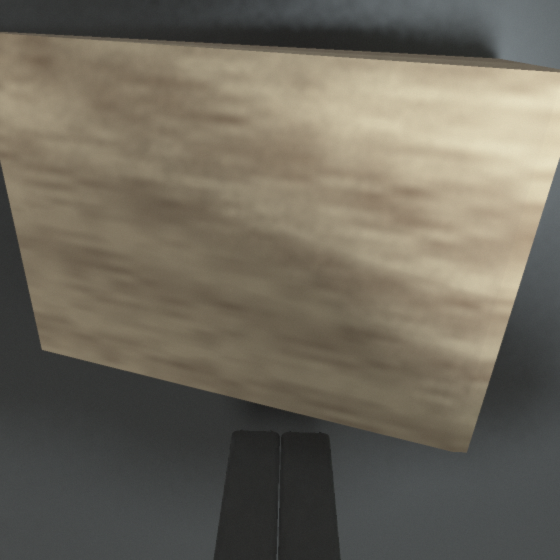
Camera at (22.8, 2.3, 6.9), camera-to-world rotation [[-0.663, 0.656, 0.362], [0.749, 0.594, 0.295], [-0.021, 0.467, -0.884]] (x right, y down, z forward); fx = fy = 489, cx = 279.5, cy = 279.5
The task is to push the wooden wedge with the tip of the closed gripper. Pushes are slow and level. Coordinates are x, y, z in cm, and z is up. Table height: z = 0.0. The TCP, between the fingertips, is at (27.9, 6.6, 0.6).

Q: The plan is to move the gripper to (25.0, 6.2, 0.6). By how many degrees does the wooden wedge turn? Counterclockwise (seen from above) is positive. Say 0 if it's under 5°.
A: 17

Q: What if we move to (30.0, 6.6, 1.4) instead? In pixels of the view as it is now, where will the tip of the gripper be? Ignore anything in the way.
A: (200, 546)

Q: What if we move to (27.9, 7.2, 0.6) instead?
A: (302, 464)
